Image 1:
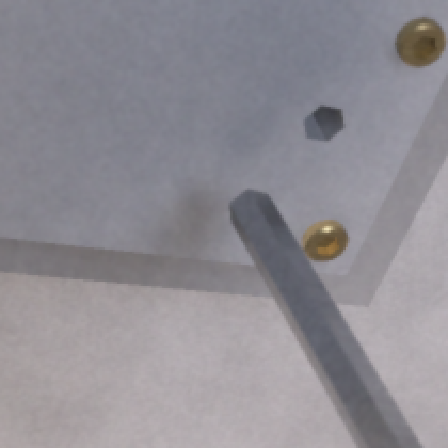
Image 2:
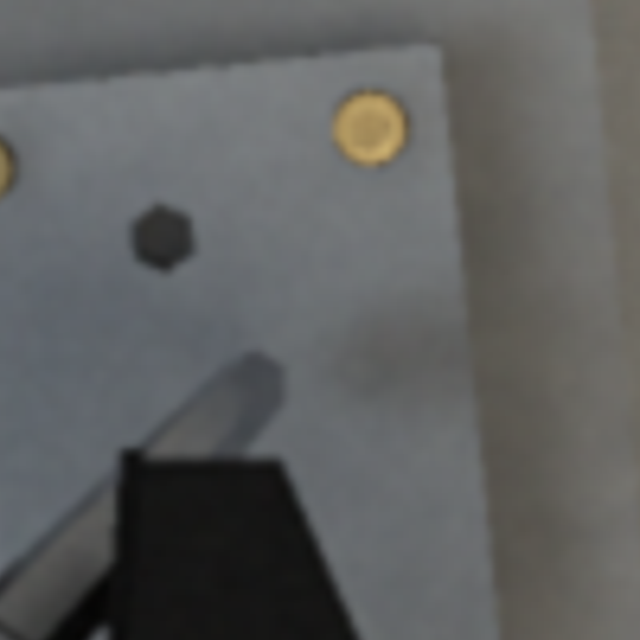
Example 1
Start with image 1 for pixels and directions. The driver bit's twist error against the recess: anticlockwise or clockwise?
The twist error is clockwise.
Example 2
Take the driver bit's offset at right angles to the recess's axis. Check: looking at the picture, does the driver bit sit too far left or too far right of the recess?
Too far left
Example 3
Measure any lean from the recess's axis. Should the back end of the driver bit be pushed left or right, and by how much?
Left, 4°
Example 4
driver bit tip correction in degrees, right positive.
4
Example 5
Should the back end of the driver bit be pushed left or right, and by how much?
Left, 4°
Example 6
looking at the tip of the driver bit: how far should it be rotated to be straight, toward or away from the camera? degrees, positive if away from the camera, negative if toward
-5°
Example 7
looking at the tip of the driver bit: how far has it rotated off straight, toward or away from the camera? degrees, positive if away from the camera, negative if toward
+5°
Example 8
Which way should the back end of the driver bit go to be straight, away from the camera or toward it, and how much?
Away from the camera, 5 degrees.
